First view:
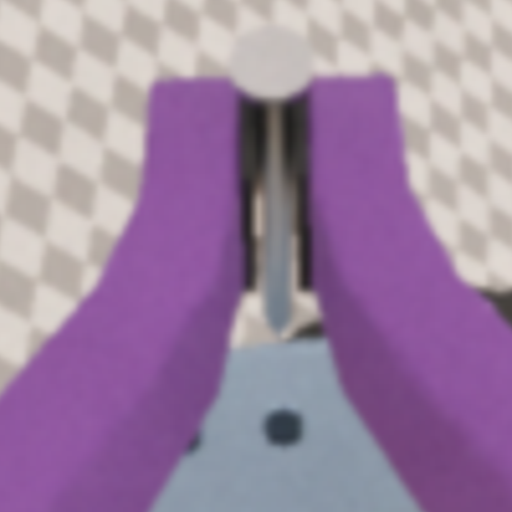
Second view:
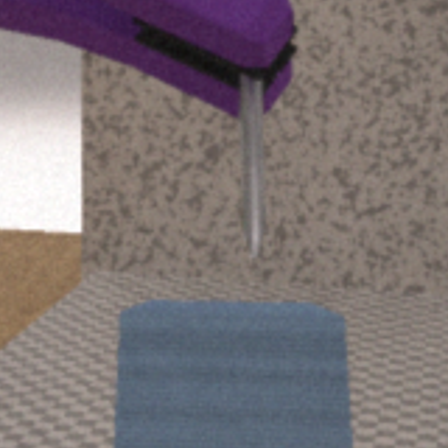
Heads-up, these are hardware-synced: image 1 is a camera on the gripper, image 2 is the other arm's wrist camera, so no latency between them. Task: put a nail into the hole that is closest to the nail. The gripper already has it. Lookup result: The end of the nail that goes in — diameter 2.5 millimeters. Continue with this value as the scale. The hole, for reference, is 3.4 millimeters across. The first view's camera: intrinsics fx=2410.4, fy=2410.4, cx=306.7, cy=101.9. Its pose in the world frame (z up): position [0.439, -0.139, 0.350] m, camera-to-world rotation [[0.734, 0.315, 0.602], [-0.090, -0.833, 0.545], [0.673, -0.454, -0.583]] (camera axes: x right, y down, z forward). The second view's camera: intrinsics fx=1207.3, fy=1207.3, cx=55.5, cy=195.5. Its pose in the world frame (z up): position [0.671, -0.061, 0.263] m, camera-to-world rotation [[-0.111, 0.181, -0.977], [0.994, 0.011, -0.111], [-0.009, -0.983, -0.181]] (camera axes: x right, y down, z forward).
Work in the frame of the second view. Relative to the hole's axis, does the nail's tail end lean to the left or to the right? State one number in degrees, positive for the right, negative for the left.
0
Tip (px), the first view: (279, 335)
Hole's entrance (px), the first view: (283, 426)
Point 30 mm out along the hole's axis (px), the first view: (279, 234)
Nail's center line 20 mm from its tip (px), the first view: (275, 198)
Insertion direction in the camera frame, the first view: [0.00, 0.55, 0.84]
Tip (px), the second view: (254, 260)
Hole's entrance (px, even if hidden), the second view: (233, 361)
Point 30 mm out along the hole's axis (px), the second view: (231, 108)
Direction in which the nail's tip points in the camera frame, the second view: [-0.07, 0.85, -0.53]
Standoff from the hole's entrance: 11.2 mm
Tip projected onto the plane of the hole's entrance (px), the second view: (256, 362)
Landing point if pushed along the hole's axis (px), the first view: (280, 401)

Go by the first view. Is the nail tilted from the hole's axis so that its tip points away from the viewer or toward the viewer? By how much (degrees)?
0°
